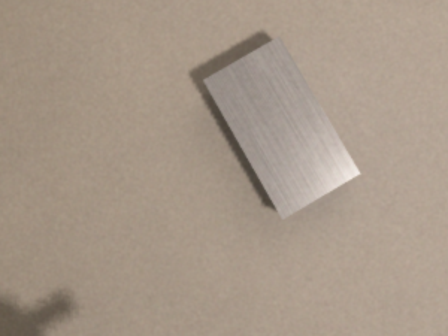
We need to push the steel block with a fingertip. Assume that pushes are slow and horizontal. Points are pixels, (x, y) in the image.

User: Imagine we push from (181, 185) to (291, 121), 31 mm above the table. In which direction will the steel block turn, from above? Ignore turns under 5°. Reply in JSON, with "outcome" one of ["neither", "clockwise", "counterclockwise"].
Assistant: {"outcome": "neither"}
